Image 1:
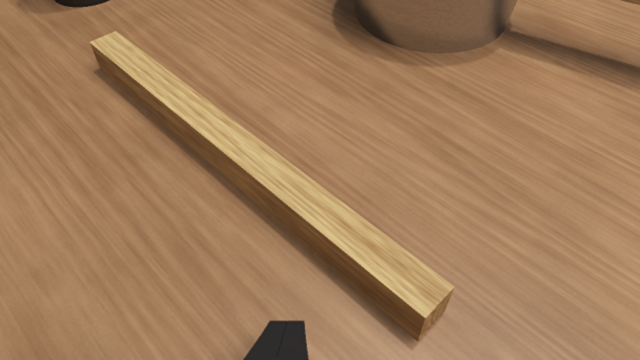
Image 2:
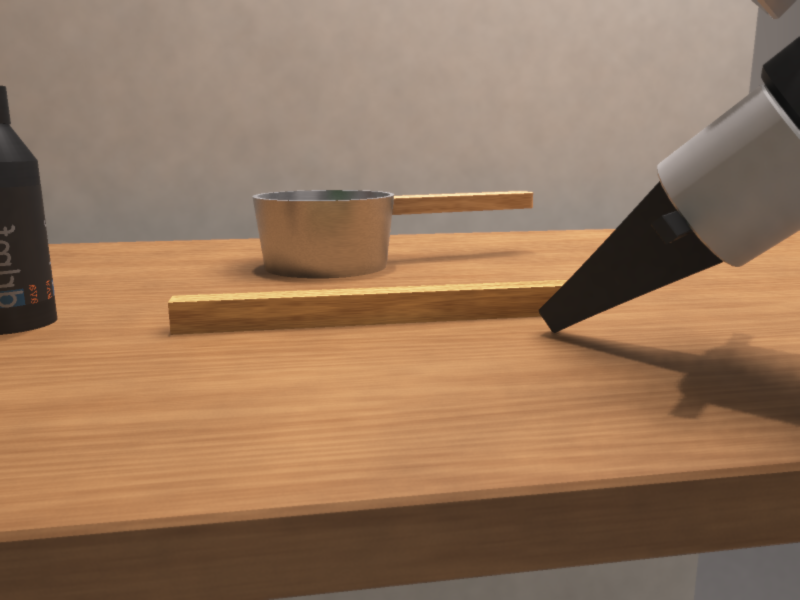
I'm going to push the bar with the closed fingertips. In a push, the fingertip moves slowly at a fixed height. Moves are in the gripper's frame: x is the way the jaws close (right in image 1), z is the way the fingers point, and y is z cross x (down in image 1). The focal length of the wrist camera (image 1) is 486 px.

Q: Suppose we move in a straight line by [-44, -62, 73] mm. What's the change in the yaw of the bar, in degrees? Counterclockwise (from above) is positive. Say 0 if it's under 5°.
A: 0

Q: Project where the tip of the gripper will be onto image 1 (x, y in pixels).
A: [206, 145]

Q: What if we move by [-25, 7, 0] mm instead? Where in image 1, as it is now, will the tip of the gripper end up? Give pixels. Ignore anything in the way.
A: [216, 357]
